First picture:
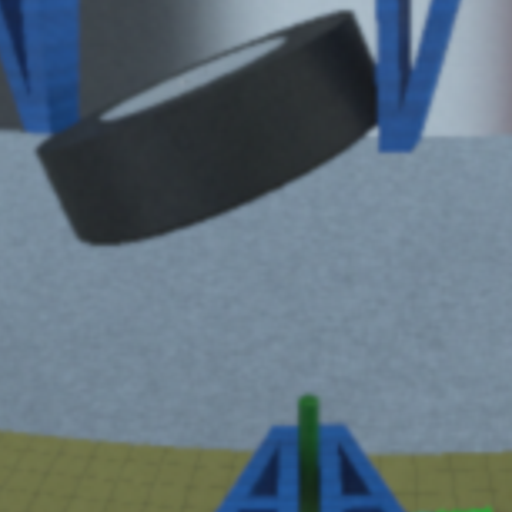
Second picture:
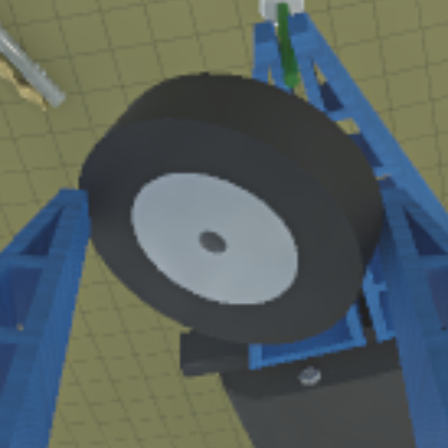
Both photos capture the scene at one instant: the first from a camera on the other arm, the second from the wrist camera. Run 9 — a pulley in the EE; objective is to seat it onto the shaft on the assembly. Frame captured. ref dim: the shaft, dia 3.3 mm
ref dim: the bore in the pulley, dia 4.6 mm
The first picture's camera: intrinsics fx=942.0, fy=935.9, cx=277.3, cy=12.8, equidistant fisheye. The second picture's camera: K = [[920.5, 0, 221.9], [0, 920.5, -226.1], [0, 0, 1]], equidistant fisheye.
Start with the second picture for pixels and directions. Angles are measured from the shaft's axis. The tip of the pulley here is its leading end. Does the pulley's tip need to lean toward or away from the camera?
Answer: It needs to lean away from the camera.
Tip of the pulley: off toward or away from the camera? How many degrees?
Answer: Toward, 4.4°
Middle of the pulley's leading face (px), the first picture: (233, 169)
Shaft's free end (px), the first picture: (308, 398)
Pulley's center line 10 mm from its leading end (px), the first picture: (203, 101)
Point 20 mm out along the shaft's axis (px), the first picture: (307, 270)
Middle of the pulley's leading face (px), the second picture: (245, 189)
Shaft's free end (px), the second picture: (291, 81)
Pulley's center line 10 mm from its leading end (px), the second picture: (221, 228)
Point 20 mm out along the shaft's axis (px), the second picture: (298, 134)
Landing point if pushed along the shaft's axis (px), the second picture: (243, 89)
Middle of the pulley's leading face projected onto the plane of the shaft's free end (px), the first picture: (241, 396)
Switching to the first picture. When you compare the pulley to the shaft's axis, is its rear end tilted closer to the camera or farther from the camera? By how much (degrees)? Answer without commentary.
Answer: Farther, 1.1°
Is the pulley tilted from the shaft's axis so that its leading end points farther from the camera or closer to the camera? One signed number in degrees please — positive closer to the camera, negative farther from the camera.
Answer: +1.1
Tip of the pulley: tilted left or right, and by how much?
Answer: Right by 22.2°
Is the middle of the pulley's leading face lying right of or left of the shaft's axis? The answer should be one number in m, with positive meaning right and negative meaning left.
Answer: -0.010
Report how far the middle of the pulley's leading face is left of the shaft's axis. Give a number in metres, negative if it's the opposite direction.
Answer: +0.010
